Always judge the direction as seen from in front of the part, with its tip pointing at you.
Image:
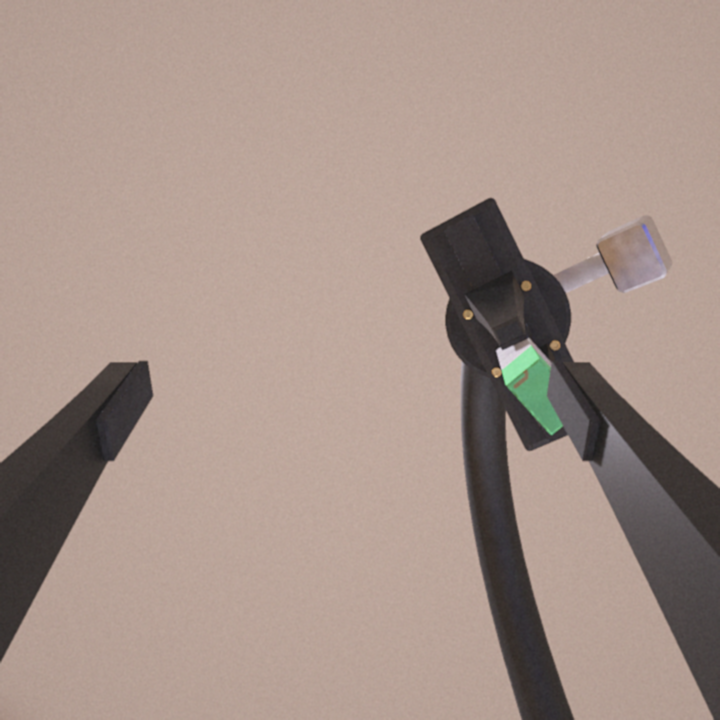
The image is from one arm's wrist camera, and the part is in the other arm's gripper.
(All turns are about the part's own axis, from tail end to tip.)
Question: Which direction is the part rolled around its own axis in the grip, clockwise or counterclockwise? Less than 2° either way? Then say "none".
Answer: counterclockwise

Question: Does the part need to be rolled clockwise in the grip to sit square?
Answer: yes

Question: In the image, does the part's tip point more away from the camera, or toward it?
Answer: toward
